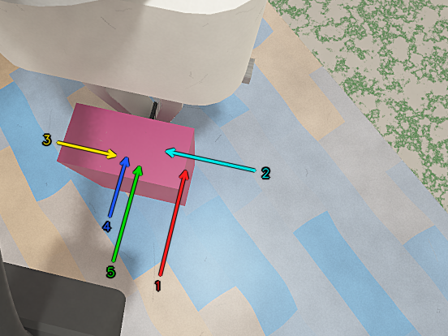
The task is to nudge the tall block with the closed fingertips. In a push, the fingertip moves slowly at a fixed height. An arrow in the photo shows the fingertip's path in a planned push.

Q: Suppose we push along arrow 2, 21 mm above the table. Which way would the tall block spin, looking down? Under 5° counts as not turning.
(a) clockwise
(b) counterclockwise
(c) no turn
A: b
